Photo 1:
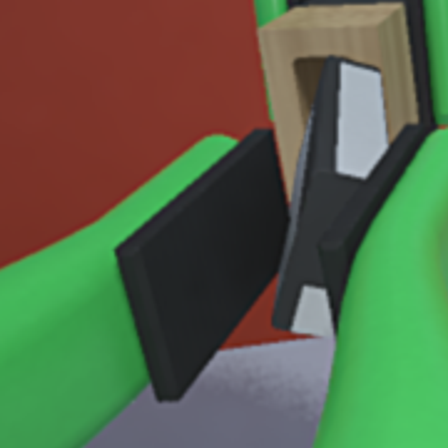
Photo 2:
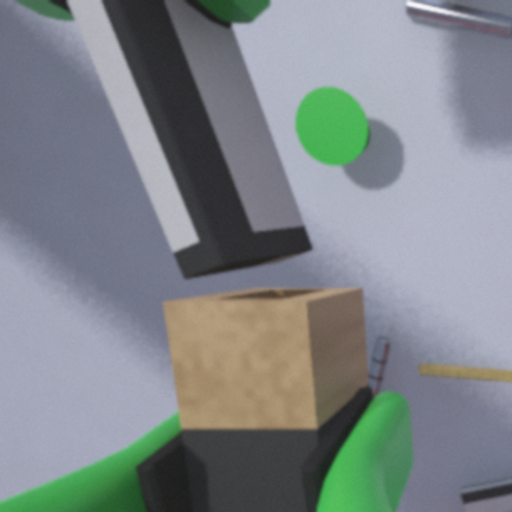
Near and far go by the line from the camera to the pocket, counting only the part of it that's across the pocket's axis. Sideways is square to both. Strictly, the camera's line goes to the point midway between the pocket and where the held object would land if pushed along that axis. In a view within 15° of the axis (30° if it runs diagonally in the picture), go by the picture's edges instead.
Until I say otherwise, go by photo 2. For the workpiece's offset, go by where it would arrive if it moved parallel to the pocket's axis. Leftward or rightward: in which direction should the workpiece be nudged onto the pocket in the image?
Rightward

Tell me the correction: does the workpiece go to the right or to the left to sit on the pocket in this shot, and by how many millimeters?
To the right, 2 millimeters

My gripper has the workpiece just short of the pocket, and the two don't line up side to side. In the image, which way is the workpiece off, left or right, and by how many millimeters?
Left, 2 mm

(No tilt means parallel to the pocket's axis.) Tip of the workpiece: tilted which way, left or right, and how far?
15° to the right
